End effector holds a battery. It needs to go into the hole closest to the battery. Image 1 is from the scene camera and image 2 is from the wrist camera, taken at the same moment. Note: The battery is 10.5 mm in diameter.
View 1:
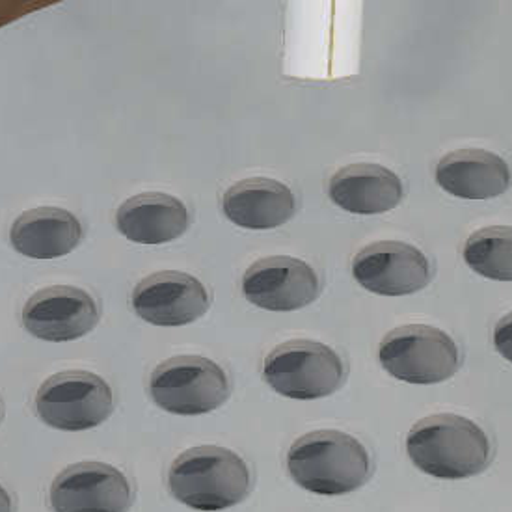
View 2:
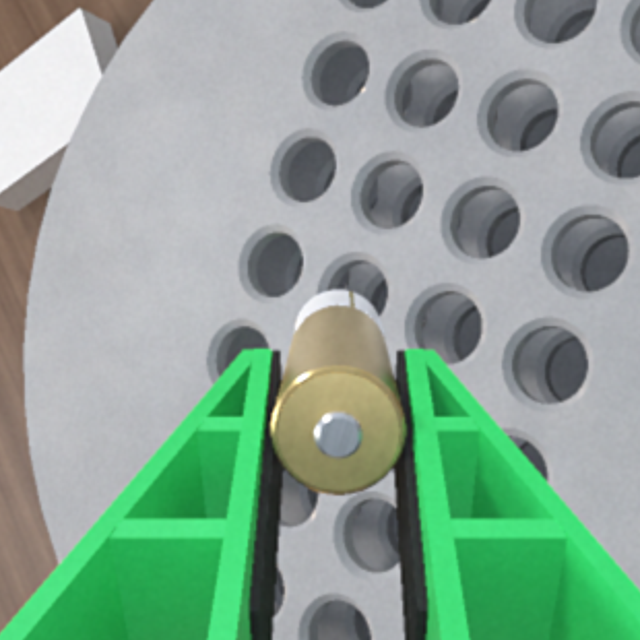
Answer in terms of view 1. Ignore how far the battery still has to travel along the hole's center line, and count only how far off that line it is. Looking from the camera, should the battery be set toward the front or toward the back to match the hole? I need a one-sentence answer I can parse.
It should be set toward the front.
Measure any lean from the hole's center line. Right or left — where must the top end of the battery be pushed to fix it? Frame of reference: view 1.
It must be pushed to the right.
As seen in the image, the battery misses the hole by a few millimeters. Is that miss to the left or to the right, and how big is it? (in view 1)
To the right, 2.5 mm
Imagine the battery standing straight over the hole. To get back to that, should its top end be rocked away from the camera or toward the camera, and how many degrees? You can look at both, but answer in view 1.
Toward the camera, 33.5 degrees.
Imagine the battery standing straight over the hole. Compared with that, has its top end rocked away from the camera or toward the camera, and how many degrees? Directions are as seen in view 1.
Away from the camera, 33.5 degrees.
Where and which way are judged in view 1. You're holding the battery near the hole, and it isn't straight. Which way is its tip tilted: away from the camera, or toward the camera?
toward
